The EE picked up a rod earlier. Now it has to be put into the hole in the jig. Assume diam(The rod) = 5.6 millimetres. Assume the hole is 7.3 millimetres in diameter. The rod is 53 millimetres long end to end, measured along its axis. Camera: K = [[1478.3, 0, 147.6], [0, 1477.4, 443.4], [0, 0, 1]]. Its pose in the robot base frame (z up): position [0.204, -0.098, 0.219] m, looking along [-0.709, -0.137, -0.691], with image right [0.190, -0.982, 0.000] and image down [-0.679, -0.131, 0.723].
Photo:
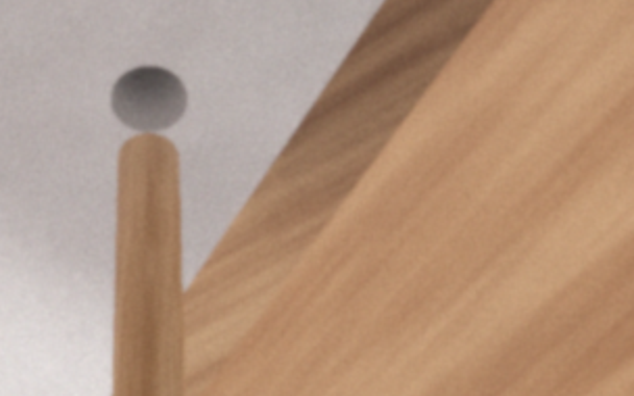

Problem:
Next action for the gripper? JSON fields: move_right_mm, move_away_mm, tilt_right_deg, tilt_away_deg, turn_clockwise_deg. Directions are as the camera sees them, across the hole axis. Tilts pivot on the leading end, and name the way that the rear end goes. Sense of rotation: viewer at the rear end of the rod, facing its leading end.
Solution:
{"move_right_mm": 0.0, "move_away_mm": 0.0, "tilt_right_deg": 0, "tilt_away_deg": 0, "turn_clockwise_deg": 0}

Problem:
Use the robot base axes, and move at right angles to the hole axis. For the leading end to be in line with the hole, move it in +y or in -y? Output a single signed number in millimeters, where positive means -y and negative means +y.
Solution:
0.0

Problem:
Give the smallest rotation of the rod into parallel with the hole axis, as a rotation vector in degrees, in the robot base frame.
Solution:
[0, 0, 0]

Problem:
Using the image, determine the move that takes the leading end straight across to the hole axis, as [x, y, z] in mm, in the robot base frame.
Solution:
[0.0, 0.0, 0.0]

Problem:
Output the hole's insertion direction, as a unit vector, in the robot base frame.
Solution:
[0.00, 0.00, -1.00]

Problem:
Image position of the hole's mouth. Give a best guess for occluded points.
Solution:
[149, 99]

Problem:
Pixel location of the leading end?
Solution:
[148, 154]

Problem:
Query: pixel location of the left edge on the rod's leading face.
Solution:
[124, 154]

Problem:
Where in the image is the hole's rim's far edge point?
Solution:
[149, 132]

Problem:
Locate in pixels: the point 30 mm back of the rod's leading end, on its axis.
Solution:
[148, 388]

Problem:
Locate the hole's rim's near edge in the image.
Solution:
[149, 65]

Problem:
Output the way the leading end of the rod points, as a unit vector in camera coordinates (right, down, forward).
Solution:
[0.00, -0.72, 0.69]

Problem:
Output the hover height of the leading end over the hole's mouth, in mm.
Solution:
8.8 mm

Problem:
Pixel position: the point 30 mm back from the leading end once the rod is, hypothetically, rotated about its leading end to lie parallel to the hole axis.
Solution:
[148, 388]

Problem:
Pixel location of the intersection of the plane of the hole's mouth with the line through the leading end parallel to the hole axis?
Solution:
[148, 99]

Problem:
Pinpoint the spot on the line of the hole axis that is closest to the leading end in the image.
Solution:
[149, 154]
